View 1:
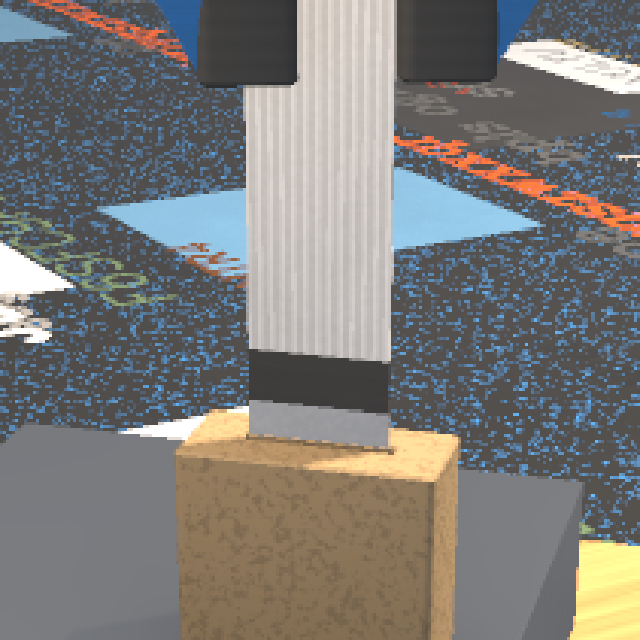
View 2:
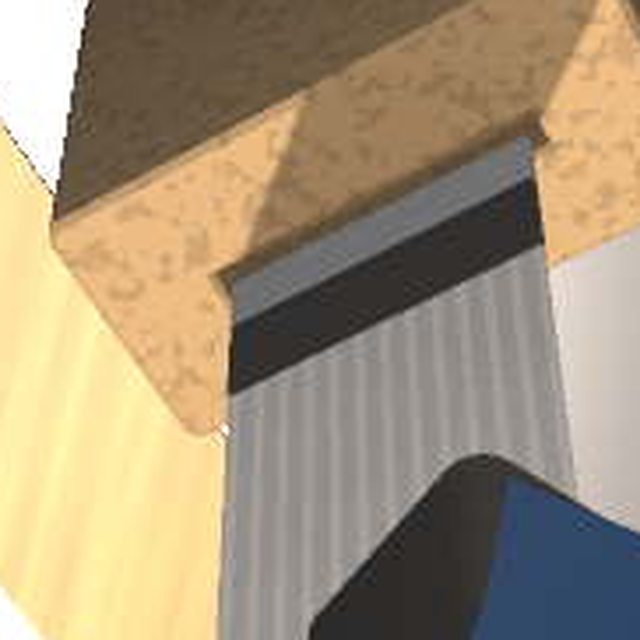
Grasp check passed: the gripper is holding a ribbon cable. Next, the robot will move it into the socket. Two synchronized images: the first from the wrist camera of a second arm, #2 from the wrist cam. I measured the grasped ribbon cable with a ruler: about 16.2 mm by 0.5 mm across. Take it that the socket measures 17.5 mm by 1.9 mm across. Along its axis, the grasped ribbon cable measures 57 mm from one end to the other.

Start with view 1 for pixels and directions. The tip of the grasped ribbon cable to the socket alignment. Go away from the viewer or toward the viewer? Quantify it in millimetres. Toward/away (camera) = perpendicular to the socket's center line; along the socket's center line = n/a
0.0 mm
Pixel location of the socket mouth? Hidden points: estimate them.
(318, 442)
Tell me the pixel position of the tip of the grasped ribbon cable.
(318, 440)
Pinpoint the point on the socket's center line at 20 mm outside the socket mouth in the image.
(319, 269)
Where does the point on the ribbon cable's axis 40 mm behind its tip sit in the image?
(319, 78)
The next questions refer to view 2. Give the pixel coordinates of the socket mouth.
(379, 212)
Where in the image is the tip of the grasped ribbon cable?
(379, 215)
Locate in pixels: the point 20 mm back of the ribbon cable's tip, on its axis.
(387, 452)
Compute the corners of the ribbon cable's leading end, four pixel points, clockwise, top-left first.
(235, 282), (524, 135), (529, 145), (240, 290)
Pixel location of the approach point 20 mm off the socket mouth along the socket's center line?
(387, 448)
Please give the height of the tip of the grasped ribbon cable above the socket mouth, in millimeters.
0.3 mm
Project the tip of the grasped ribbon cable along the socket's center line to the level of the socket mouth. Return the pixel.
(379, 211)
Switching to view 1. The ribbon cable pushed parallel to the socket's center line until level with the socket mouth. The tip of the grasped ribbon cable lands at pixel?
(318, 442)
